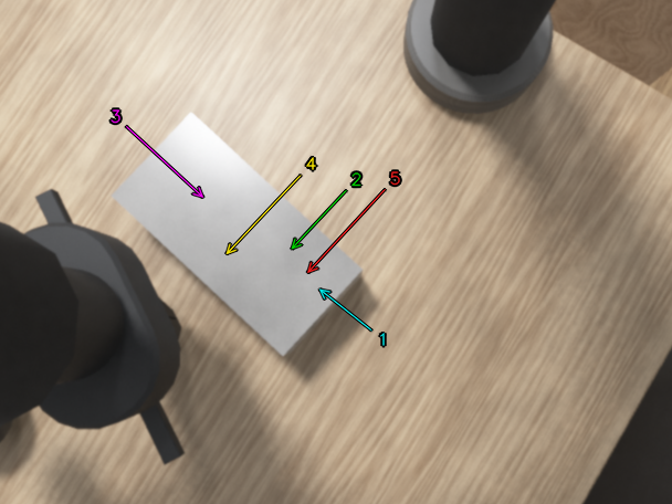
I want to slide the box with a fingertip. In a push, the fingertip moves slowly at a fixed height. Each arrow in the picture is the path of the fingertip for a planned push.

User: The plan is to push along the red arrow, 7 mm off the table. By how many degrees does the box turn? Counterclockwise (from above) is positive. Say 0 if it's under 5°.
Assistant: -20
